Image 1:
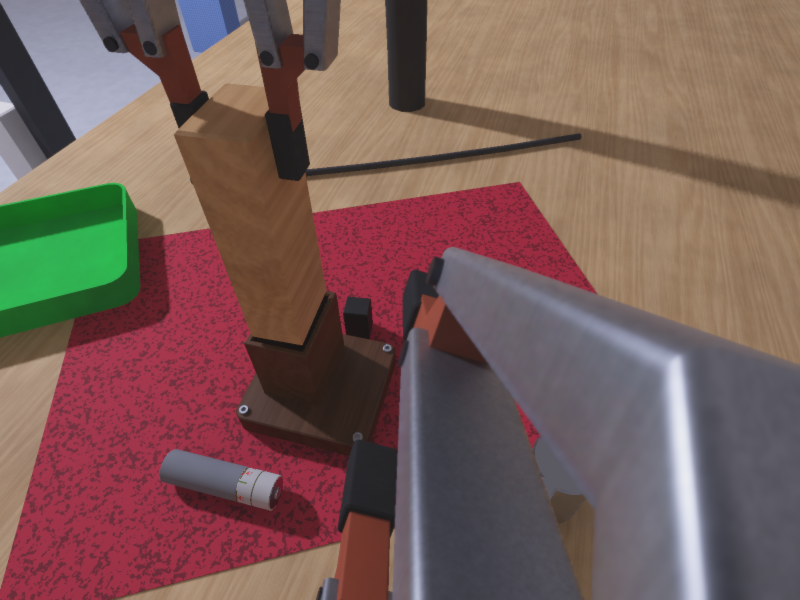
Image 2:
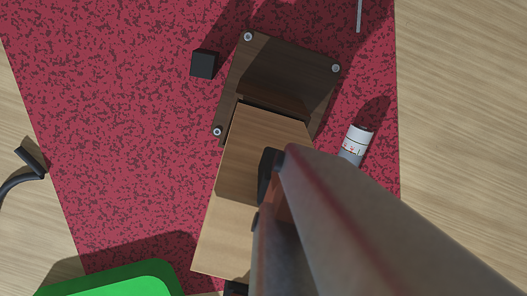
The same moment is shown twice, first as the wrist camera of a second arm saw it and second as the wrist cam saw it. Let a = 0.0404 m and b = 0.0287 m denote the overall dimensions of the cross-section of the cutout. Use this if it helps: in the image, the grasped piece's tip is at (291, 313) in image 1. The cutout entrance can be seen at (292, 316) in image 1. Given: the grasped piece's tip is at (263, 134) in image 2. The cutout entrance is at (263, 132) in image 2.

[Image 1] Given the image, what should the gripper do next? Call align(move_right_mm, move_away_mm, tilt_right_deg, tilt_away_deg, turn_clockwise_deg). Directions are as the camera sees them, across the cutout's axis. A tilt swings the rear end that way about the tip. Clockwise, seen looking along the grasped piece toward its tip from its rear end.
align(0.1, -0.1, 0, 0, 2)
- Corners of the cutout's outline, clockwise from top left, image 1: (282, 286), (328, 295), (302, 350), (252, 339)
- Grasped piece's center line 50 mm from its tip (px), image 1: (272, 246)
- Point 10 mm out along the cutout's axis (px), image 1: (288, 304)
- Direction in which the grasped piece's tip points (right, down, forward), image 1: [0.01, 0.67, 0.75]
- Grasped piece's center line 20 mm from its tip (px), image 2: (264, 144)
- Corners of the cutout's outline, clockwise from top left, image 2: (239, 99), (304, 121), (287, 164), (224, 143)
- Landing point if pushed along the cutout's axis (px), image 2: (263, 132)
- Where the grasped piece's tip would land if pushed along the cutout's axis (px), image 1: (291, 316)
